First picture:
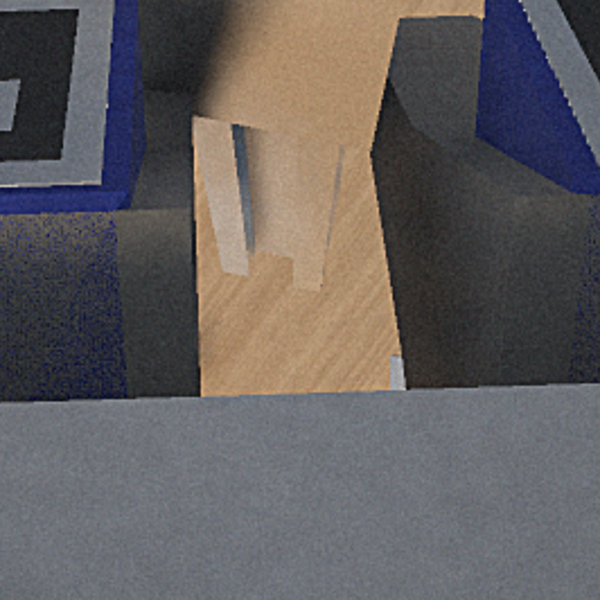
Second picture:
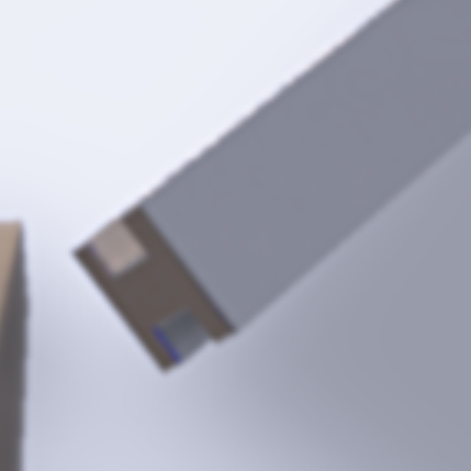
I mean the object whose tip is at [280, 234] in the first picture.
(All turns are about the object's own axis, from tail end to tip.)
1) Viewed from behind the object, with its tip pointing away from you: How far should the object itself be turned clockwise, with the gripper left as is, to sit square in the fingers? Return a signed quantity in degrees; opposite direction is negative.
-14
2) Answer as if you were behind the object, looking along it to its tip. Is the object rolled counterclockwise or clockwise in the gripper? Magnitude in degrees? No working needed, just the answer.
Clockwise, 14°
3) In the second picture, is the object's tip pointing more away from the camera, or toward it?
Toward
